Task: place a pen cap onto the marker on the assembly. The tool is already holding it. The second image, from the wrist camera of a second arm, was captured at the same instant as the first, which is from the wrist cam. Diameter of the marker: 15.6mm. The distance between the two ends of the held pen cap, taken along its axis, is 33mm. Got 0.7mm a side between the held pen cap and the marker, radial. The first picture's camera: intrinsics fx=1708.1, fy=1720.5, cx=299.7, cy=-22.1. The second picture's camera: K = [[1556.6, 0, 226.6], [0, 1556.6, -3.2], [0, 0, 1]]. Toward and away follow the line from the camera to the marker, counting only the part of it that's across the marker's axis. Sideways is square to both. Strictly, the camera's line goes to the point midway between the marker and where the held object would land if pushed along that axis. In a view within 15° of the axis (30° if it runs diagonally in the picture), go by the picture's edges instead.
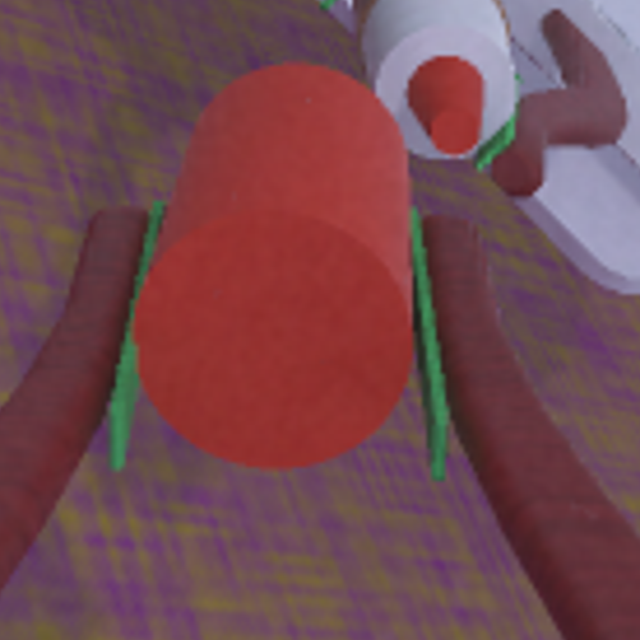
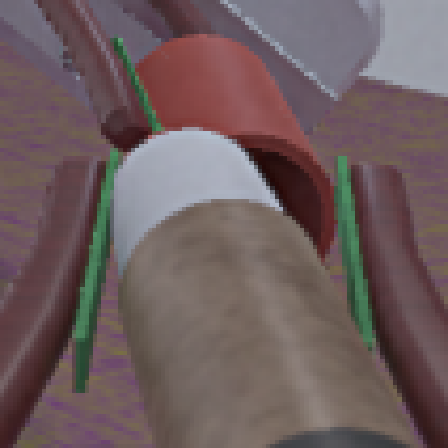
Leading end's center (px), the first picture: (297, 169)
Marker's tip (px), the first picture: (455, 132)
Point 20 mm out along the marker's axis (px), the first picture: (475, 218)
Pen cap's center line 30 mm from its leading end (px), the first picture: (275, 321)
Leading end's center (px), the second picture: (244, 223)
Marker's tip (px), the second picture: (165, 151)
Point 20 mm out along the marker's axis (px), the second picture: (136, 77)
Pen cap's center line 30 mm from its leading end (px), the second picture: (202, 120)
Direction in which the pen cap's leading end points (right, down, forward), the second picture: [0.16, 0.29, -0.94]
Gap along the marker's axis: 5.5 mm
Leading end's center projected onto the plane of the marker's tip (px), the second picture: (256, 248)
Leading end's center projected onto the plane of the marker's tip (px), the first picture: (297, 147)
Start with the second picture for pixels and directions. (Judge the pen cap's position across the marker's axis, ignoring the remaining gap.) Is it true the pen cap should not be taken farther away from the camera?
Yes
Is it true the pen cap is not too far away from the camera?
No
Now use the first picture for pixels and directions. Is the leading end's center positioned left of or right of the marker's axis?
Left
